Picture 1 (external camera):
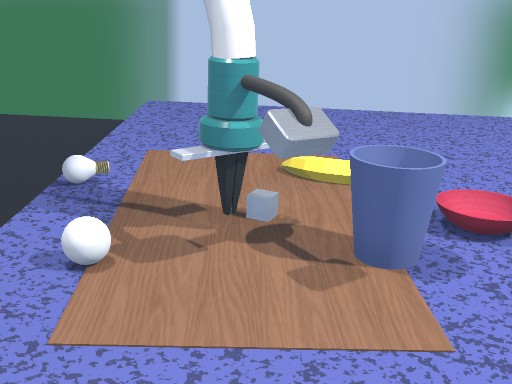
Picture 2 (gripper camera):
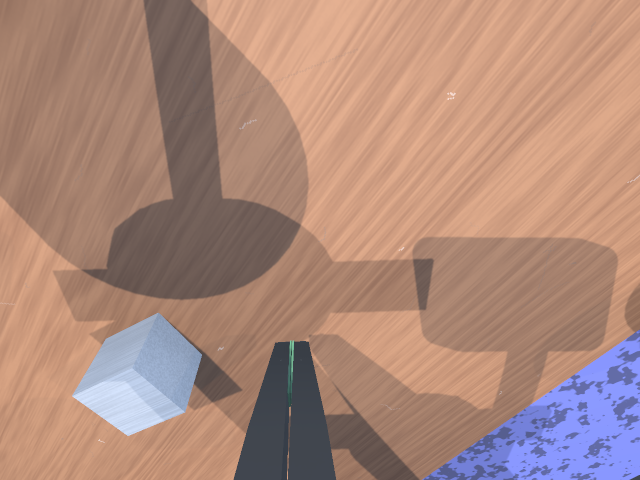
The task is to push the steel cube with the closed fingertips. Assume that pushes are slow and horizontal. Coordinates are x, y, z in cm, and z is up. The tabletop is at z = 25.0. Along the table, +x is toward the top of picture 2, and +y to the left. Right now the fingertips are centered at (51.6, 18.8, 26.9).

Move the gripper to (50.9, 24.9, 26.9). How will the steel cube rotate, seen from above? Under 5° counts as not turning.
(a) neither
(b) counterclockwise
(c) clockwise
b

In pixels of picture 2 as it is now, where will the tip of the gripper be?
(117, 364)

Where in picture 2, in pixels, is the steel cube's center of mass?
(143, 373)

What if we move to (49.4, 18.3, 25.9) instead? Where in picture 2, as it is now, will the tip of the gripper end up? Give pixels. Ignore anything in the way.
(308, 368)

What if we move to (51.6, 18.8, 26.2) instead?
(293, 332)
